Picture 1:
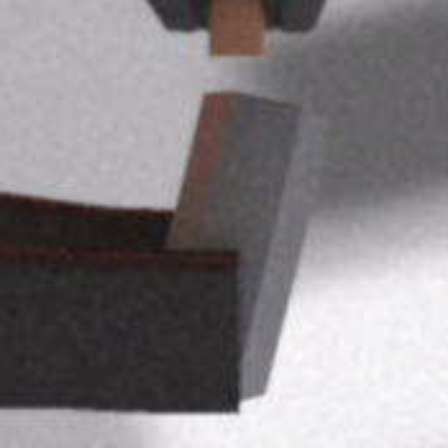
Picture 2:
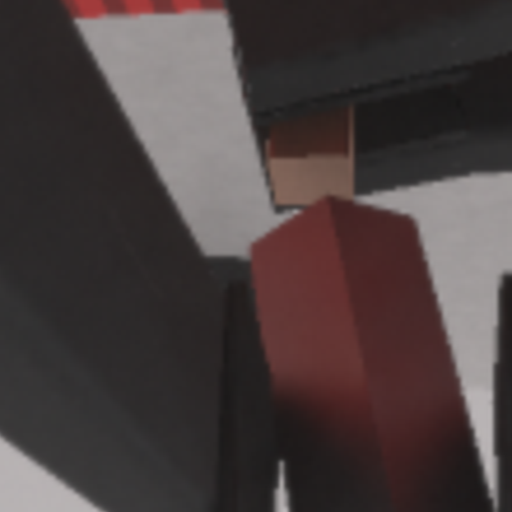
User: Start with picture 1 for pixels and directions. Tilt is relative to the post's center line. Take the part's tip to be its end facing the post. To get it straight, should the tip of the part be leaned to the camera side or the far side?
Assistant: Lean it 10° to the camera side.
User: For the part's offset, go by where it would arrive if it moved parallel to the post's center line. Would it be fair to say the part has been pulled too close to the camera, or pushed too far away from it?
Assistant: pulled
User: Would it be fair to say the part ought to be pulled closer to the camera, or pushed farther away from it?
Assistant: pushed
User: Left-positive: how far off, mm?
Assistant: -5.2 mm
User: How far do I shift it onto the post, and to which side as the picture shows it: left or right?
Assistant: 5.2 mm to the left
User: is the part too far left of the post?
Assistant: no
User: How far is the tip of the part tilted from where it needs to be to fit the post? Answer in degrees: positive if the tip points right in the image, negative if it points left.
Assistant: +13°
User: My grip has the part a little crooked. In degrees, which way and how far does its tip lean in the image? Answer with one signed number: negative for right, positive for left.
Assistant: -13°
